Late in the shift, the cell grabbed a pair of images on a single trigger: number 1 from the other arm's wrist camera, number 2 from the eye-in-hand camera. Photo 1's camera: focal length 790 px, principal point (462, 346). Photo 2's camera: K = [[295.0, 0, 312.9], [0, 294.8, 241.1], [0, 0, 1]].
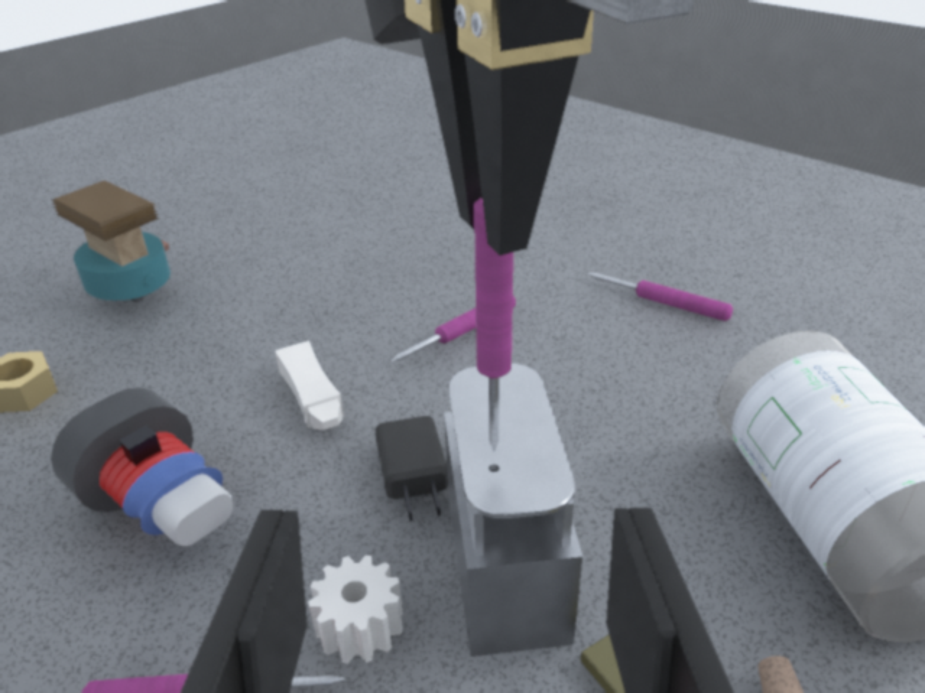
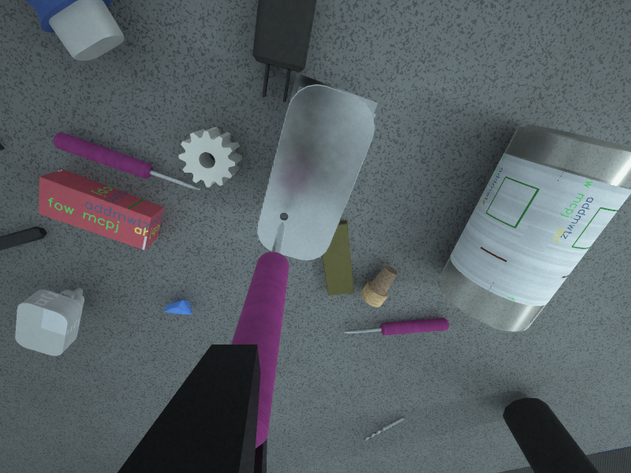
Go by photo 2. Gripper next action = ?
It's lined up and straight, so push it straight in.
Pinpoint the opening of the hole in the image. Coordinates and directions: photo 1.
(493, 468)
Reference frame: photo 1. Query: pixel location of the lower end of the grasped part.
(493, 451)
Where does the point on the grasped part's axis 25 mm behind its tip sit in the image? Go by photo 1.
(494, 395)
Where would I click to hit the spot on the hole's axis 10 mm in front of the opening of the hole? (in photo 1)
(493, 447)
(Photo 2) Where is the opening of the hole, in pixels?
(284, 216)
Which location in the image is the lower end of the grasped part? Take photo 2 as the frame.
(282, 223)
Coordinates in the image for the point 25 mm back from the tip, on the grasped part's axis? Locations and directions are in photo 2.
(276, 249)
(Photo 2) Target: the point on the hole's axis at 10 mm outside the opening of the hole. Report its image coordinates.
(282, 225)
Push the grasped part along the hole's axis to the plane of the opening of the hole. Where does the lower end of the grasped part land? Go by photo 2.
(284, 216)
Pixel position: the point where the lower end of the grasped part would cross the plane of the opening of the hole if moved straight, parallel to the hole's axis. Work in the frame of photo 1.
(494, 468)
